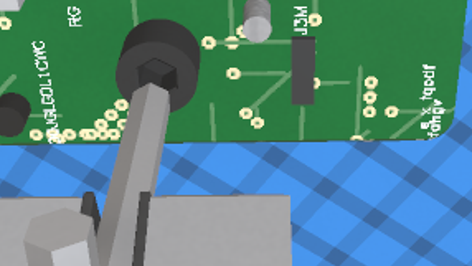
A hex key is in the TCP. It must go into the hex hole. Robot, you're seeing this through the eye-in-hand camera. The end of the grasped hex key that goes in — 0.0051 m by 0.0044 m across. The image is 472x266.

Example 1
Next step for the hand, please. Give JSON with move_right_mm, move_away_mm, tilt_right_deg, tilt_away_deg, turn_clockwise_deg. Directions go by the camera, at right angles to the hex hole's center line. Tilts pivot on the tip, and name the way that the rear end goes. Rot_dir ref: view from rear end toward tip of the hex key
{"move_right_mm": 0.0, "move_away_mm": 0.0, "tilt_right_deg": 0, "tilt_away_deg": 0, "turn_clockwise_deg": 0}
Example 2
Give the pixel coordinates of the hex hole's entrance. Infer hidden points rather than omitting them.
[156, 79]
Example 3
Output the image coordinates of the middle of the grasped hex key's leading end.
[152, 99]
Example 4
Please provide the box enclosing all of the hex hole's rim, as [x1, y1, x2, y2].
[137, 61, 175, 96]
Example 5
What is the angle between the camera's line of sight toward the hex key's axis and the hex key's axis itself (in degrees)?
30°
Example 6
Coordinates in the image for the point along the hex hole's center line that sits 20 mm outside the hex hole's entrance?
[138, 163]
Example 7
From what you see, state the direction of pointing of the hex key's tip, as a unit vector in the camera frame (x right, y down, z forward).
[-0.01, -0.54, 0.84]
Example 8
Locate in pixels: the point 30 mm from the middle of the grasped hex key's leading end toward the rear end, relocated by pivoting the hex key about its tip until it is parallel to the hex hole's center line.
[119, 250]
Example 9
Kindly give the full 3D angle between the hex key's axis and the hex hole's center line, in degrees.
0°
